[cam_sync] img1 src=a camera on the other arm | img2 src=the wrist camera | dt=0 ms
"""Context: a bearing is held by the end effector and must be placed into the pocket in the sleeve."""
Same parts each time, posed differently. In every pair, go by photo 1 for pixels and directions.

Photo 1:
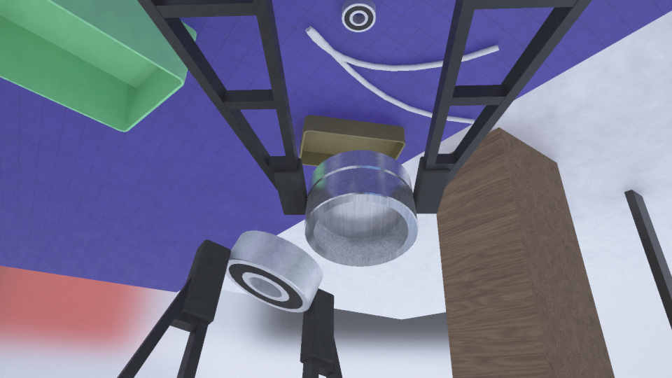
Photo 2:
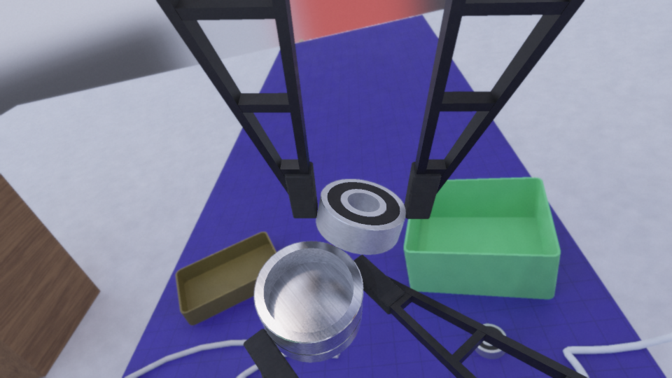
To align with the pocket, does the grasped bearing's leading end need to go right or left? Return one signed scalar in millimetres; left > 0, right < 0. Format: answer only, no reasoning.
-28.4
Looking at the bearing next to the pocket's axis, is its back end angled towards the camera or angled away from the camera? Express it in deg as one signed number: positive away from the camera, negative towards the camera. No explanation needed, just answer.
9
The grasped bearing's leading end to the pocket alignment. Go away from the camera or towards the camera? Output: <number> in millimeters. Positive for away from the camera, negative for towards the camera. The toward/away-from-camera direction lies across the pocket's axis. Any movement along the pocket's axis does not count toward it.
-8.6
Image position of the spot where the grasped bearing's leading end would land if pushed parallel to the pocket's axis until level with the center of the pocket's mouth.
(282, 244)

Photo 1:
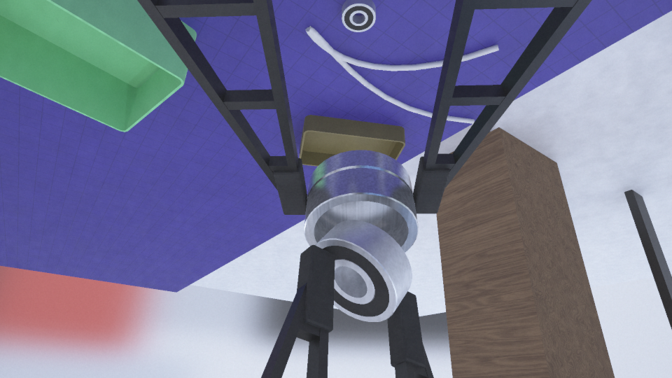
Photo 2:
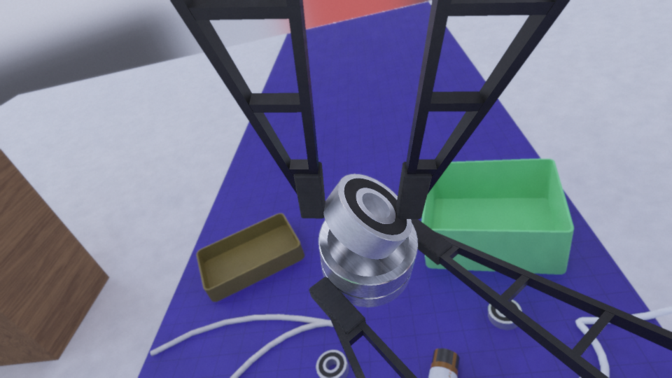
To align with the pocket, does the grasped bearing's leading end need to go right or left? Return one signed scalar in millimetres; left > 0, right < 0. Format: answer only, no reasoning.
1.9
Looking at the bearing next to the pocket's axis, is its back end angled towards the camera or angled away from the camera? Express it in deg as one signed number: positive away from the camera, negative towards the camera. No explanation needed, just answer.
-13
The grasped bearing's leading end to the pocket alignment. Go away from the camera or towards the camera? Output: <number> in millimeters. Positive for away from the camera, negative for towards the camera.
-2.9
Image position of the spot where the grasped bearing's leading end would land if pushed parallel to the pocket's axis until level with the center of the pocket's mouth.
(366, 238)

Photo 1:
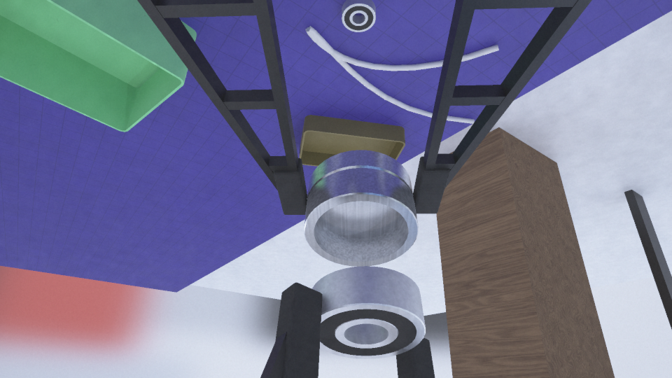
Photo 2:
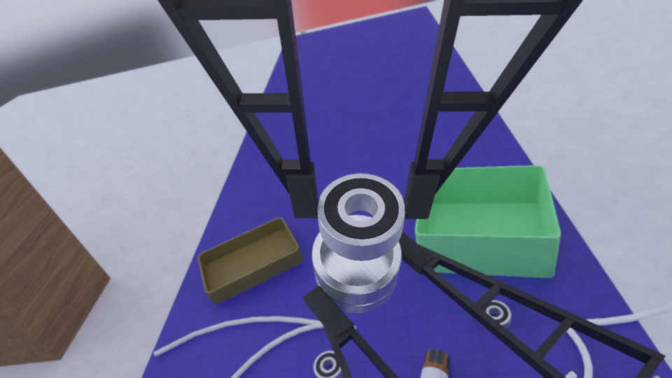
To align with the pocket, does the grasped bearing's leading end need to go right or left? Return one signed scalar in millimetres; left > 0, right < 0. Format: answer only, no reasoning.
0.6
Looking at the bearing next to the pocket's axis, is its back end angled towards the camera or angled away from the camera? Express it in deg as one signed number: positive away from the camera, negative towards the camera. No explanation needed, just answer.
0
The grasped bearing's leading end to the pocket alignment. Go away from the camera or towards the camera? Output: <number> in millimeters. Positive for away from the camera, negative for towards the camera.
2.7
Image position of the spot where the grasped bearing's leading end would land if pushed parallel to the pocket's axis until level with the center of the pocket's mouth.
(362, 229)
